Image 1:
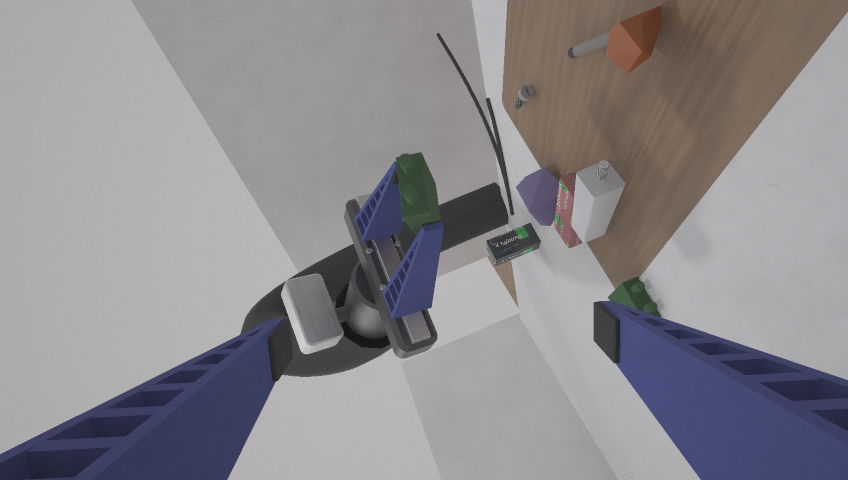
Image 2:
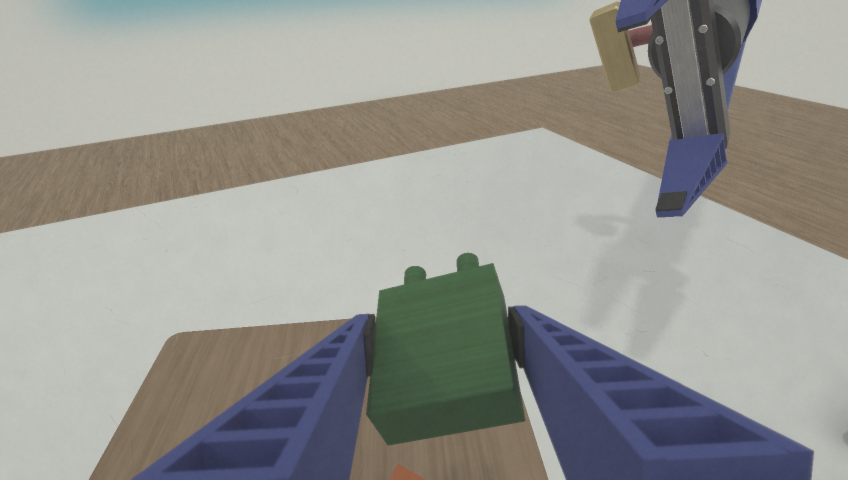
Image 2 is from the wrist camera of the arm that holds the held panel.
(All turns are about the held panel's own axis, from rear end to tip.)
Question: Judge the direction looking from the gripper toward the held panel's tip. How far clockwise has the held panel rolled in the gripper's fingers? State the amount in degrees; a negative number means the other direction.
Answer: -16
